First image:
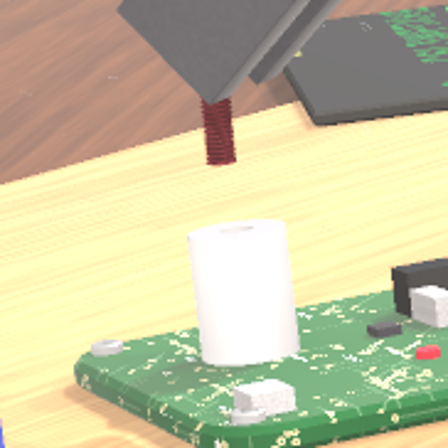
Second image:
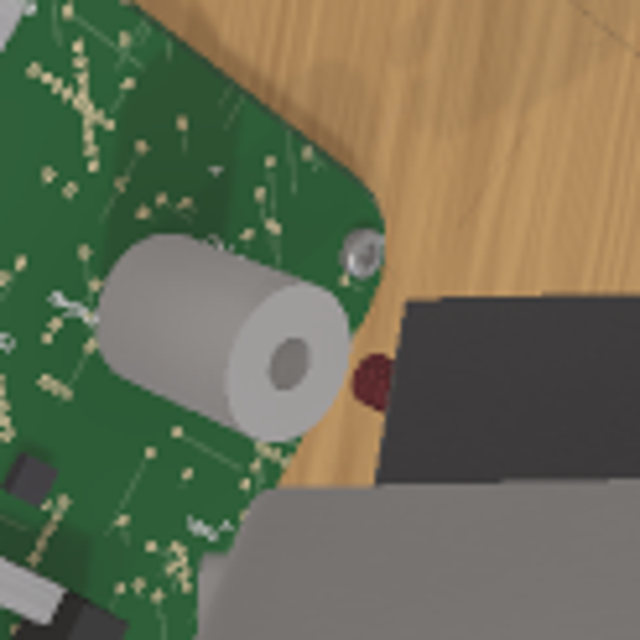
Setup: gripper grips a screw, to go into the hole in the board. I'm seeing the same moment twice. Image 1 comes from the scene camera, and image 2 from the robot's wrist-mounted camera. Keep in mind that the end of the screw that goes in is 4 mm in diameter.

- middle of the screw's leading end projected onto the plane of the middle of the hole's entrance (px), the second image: (290, 345)
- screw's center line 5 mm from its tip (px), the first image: (217, 123)
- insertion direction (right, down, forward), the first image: [0.12, 0.95, 0.30]
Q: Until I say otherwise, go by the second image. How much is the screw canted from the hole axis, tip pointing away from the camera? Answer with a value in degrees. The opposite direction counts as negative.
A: 2
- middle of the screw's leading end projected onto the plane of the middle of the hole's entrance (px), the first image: (229, 232)
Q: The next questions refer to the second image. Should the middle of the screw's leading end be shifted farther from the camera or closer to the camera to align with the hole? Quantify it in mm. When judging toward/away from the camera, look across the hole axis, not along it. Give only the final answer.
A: farther, 0.8 mm
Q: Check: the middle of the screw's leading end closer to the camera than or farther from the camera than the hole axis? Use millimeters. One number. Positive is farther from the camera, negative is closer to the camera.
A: -0.8
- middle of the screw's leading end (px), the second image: (370, 378)
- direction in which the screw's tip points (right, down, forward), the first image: [0.09, 0.94, 0.33]
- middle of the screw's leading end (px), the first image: (221, 162)
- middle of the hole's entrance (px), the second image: (289, 364)
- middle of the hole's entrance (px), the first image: (236, 229)
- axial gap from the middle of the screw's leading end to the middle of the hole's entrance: 8.8 mm
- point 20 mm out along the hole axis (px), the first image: (216, 71)
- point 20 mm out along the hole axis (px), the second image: (480, 443)
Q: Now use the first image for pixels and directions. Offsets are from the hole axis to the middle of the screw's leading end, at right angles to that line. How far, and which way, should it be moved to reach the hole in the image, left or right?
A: 0.8 mm right
